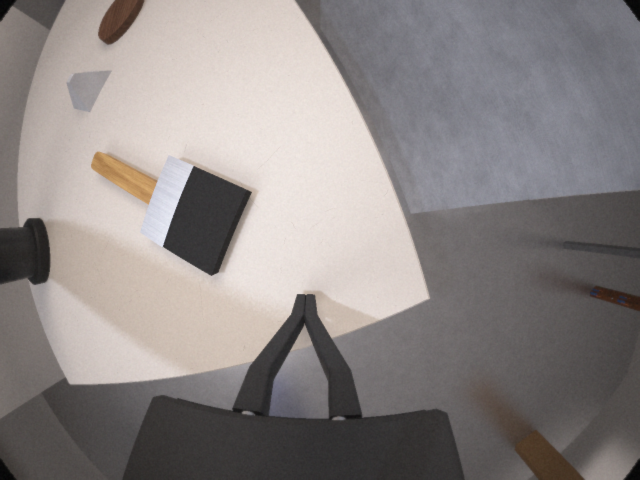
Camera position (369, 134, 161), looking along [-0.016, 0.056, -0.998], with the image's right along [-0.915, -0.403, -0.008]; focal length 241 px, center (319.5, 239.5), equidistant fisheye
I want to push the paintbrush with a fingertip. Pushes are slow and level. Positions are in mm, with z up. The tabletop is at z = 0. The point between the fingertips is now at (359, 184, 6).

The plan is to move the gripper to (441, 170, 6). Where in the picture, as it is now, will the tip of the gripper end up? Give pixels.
(206, 232)

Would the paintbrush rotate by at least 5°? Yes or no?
No

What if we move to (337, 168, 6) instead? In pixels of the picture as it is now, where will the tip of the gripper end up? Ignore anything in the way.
(346, 293)
